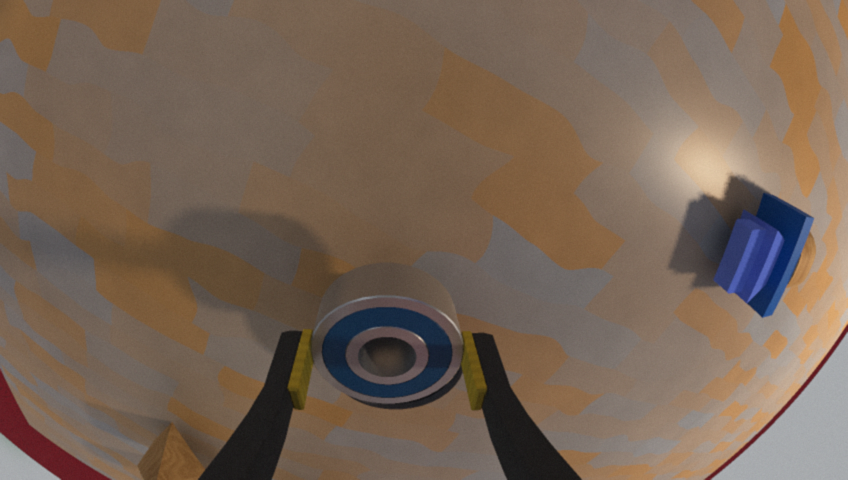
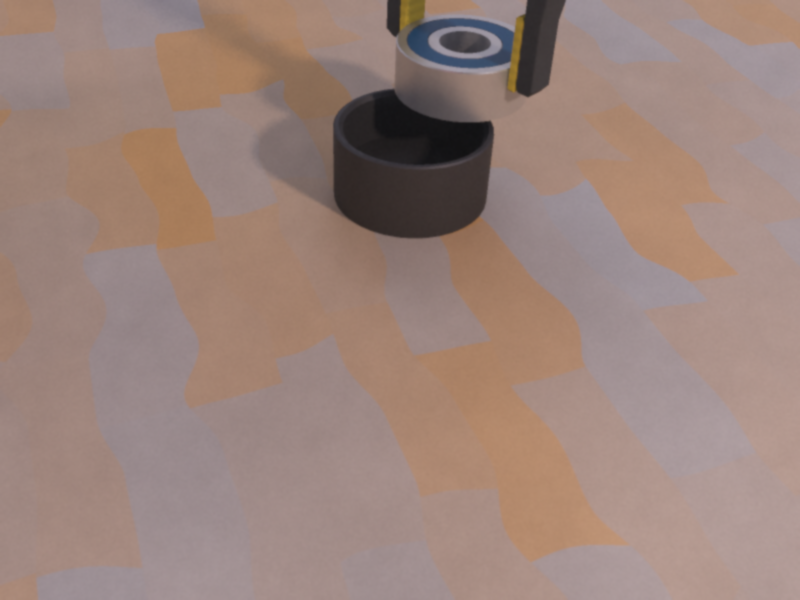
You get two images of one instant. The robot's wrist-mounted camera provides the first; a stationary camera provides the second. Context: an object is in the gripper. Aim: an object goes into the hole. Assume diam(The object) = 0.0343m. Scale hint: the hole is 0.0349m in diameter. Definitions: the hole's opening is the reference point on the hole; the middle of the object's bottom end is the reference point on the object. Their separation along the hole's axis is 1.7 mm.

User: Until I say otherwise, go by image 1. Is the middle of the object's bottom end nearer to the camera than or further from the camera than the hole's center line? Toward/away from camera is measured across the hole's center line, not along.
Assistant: Nearer
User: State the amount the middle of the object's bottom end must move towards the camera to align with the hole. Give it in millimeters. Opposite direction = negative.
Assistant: -20.1
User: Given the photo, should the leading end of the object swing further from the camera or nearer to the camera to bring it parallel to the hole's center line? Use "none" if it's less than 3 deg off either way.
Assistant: none
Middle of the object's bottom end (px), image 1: (387, 321)
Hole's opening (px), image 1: (396, 370)
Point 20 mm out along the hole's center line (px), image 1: (398, 427)
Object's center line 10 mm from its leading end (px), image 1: (387, 349)
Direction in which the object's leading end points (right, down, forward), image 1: [-0.09, -0.44, 0.90]
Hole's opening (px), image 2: (413, 124)
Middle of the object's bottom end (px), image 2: (460, 89)
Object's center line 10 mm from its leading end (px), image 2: (464, 52)
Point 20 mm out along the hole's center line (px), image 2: (418, 47)
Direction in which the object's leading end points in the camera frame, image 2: [-0.04, 0.76, 0.64]
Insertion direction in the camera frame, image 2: [-0.04, 0.76, 0.64]
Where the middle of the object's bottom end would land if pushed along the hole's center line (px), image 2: (460, 95)
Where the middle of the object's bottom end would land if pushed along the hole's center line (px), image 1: (387, 317)
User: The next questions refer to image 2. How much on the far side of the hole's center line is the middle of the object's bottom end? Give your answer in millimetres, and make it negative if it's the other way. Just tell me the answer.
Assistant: 16.9
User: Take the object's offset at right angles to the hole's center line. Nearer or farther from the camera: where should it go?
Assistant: nearer
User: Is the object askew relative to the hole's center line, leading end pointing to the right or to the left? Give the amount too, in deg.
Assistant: 0.0 deg
